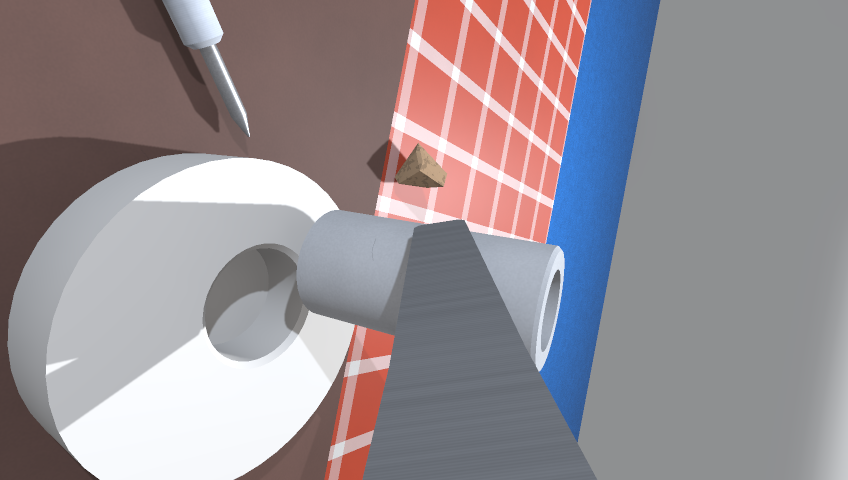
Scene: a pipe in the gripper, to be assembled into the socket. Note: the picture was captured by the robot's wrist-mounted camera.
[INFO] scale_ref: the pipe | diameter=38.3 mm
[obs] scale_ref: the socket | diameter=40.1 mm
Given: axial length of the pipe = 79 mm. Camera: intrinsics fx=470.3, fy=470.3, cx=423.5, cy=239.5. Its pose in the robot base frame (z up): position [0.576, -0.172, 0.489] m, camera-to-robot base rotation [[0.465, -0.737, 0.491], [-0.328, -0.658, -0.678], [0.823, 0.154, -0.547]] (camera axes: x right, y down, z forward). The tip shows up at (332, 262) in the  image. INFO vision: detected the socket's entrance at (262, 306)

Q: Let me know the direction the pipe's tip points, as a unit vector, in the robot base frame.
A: [-0.10, 0.13, -0.99]
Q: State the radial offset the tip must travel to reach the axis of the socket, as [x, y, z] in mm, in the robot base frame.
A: [-25.1, 2.8, 0.0]
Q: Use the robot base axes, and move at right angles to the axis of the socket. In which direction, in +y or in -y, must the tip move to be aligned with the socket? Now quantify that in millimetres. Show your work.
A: Move down in the image ≈ 21.6 mm, along [-0.91, -0.42, 0.00]
Move away from the camera ≈ -13.0 mm, along [0.42, -0.91, 0.00]
y: 21.6 × -0.42 + -13.0 × -0.91 = 2.8 mm
Answer: 2.8 mm +y
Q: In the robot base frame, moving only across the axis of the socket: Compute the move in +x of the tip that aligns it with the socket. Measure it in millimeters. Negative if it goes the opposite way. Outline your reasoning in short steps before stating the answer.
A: Move down in the image ≈ 21.6 mm, along [-0.91, -0.42, 0.00]
Move away from the camera ≈ -13.0 mm, along [0.42, -0.91, 0.00]
x: 21.6 × -0.91 + -13.0 × 0.42 = -25.1 mm
Answer: -25.1
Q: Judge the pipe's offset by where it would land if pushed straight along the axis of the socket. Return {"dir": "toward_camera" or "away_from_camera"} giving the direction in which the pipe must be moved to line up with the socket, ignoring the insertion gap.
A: {"dir": "toward_camera"}
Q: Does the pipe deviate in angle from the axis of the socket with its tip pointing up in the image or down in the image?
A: down
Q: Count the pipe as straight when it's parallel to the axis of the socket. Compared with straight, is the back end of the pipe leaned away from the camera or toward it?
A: Away from the camera
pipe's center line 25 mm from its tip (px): (392, 275)
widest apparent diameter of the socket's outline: 120 px
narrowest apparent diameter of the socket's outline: 91 px
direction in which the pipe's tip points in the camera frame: [-0.90, -0.16, 0.41]
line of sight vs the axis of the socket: 41°
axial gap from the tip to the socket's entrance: 11.9 mm
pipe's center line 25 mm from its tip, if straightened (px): (385, 275)
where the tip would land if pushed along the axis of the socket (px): (309, 256)
